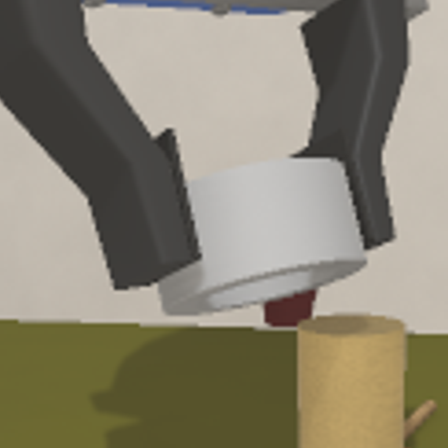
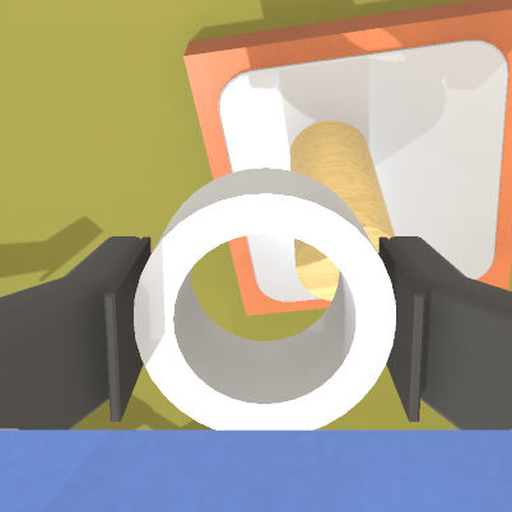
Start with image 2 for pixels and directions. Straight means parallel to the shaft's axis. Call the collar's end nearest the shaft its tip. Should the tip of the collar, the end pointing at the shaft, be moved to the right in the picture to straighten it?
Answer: Yes
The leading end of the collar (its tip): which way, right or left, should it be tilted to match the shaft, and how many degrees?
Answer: Right, 3°
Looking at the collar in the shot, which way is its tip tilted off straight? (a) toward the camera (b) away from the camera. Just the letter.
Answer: b
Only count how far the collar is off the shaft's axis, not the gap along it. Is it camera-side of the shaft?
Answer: Yes.
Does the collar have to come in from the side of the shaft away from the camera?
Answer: No
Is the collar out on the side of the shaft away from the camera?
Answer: No
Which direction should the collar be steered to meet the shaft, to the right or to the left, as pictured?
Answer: It should be steered to the right.
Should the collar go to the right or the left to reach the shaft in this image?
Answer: The right
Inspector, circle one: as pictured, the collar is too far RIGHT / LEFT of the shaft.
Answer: Left
